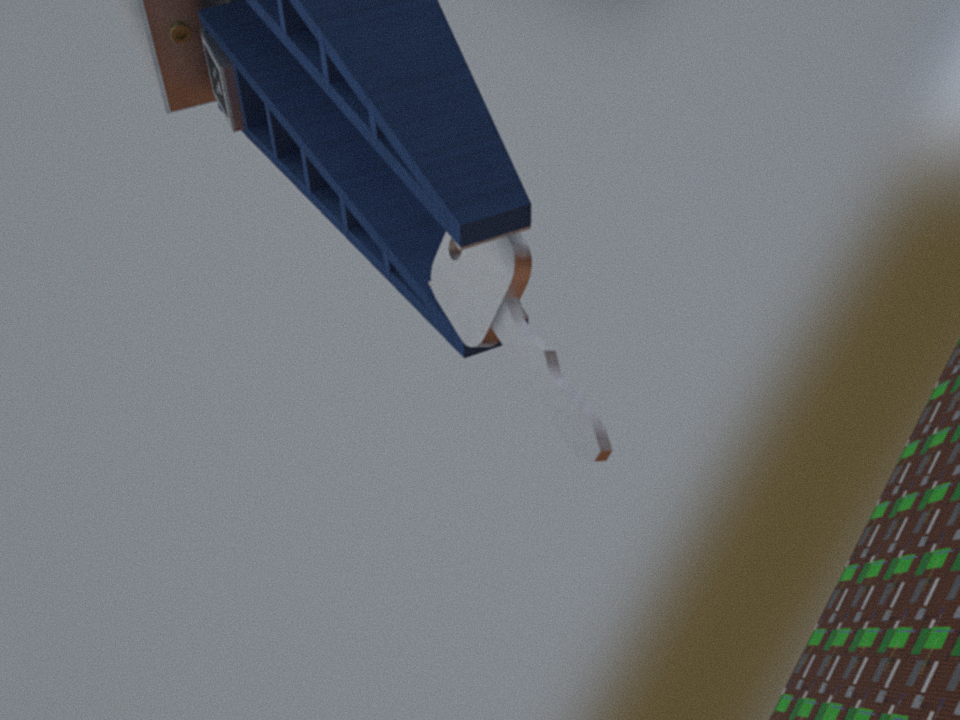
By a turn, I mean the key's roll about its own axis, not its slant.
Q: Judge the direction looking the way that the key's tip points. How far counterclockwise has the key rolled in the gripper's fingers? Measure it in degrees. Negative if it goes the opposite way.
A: 24
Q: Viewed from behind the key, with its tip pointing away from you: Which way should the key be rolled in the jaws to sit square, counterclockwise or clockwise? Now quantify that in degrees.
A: Clockwise, 24°
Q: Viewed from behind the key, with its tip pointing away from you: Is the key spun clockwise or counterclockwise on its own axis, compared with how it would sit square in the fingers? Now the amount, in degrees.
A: Counterclockwise, 24°
